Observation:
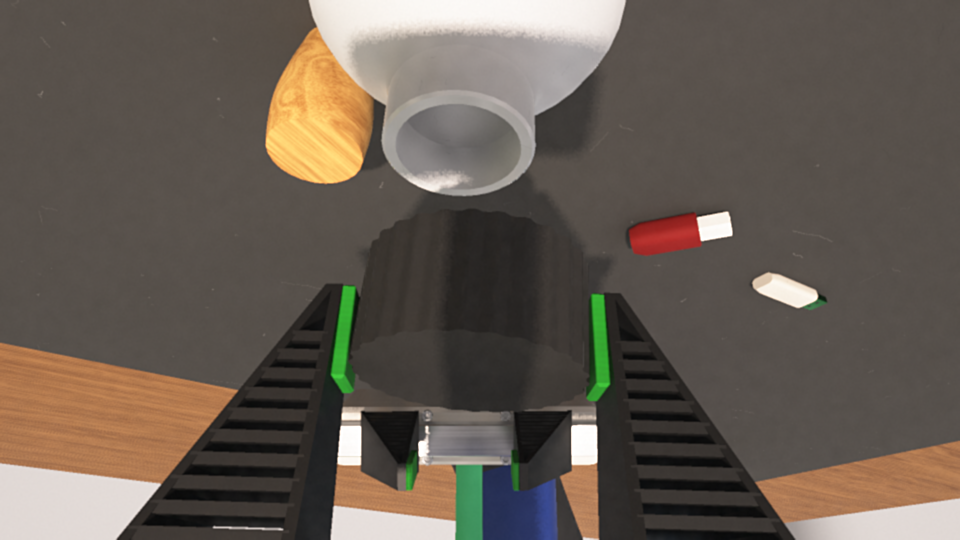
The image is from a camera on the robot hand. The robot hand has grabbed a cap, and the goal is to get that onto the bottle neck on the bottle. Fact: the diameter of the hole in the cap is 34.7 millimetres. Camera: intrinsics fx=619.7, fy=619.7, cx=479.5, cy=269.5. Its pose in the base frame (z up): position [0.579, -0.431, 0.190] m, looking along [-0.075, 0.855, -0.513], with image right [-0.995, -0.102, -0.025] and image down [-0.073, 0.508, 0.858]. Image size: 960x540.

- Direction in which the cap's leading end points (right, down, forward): [0.07, -0.87, 0.48]
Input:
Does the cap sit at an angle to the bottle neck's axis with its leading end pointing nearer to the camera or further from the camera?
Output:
Nearer
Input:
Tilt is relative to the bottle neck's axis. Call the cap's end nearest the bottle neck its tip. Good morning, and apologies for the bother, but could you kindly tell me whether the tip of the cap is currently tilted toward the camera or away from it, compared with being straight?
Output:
Toward
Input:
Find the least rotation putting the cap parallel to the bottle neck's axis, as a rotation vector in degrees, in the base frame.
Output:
[2, -3, 0]
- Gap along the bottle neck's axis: 33 mm
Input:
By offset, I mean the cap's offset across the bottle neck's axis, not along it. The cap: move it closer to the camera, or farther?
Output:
Farther
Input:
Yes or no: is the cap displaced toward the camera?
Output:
Yes
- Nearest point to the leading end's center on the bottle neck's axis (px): (451, 281)
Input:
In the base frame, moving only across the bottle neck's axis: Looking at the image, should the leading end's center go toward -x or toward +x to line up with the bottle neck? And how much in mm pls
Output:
+x, 5 mm
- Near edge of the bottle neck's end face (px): (459, 95)
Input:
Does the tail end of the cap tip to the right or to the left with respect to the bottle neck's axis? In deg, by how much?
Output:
Left, 3 degrees
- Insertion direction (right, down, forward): [0.02, -0.86, 0.51]
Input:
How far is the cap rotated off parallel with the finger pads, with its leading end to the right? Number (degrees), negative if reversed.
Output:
3
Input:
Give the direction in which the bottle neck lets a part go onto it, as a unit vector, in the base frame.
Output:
[0.00, 0.00, -1.00]
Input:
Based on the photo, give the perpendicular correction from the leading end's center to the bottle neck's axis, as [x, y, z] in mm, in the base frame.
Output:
[4.7, 4.7, 0.0]
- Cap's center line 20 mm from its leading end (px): (469, 373)
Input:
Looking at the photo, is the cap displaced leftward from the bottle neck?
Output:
No
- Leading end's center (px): (477, 271)
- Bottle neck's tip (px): (458, 150)
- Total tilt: 3 degrees
